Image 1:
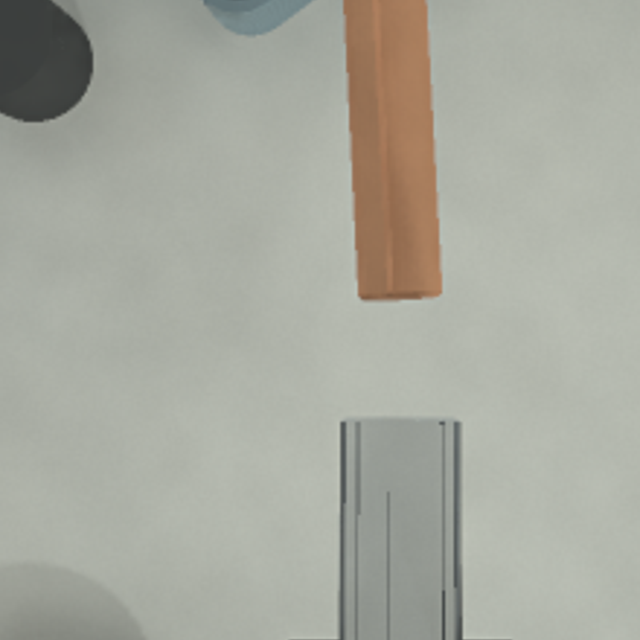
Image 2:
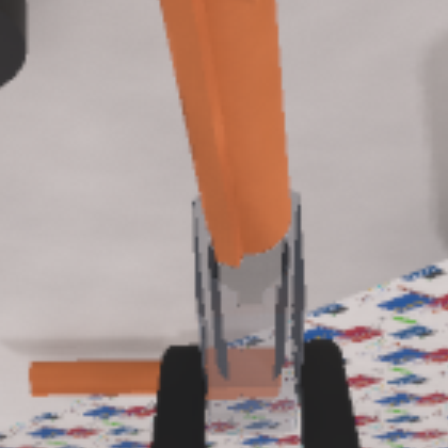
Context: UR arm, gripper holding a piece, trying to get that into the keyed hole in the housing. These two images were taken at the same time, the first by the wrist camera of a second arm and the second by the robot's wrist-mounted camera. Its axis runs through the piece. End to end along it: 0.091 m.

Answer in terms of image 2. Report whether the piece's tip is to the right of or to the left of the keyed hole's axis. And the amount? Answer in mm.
0.1 mm right
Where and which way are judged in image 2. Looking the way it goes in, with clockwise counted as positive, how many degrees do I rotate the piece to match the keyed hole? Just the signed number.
-24
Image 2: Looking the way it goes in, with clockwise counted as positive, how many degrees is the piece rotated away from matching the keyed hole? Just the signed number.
+24
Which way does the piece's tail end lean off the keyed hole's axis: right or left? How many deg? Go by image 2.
3° left
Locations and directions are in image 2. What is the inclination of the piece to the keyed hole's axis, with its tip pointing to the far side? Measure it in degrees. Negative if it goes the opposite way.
1
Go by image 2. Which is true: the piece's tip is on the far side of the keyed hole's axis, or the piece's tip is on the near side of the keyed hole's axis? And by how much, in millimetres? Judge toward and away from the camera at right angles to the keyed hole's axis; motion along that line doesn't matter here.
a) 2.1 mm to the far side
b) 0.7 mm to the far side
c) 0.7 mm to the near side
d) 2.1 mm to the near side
d
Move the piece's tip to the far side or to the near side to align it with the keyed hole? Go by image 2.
far side
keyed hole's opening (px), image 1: (400, 419)
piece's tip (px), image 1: (400, 298)
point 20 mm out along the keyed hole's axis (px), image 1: (400, 265)
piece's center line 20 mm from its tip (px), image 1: (392, 144)
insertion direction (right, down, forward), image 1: [0.00, 1.00, -0.10]
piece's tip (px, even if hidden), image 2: (248, 216)
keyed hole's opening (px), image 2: (248, 252)
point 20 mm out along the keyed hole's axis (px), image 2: (247, 185)
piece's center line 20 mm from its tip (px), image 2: (238, 143)
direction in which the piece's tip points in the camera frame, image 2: [0.11, 0.29, 0.95]
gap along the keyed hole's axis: 15.5 mm
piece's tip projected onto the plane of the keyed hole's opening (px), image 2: (249, 266)
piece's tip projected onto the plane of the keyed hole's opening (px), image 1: (400, 420)
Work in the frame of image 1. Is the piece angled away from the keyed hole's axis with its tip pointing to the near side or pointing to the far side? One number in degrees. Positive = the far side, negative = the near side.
1
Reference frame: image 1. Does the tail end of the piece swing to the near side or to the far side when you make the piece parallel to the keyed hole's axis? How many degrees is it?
1° to the far side
